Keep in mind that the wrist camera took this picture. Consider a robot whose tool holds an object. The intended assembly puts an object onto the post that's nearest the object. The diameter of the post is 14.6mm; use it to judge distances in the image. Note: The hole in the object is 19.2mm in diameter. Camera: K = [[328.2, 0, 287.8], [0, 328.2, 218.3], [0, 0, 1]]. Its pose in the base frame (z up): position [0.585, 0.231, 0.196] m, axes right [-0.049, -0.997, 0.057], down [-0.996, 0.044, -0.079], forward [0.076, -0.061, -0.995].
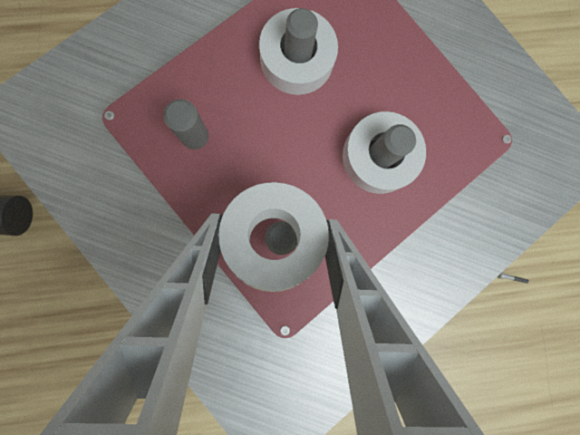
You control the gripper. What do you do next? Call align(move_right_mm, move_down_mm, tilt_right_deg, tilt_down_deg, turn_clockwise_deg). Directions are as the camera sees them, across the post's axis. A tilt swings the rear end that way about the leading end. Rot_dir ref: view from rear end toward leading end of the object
align(3.7, -1.3, -1, 11, 0)

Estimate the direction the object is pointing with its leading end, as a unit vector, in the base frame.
[-0.19, 0.03, -0.98]

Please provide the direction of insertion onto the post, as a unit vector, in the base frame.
[0.00, 0.00, -1.00]

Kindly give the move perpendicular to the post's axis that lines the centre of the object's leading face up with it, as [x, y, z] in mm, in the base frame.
[1.1, -3.8, 0.0]

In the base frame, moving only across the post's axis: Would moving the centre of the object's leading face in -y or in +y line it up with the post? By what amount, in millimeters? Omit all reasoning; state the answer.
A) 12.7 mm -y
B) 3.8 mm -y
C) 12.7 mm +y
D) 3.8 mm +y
B
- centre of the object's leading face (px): (273, 240)
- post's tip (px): (281, 238)
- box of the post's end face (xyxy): [269, 225, 294, 250]
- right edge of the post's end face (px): (294, 238)
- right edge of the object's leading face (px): (322, 241)
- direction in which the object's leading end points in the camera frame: [-0.07, 0.27, 0.96]
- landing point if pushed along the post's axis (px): (273, 241)
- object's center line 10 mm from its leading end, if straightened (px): (273, 240)
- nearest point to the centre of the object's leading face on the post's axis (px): (282, 237)
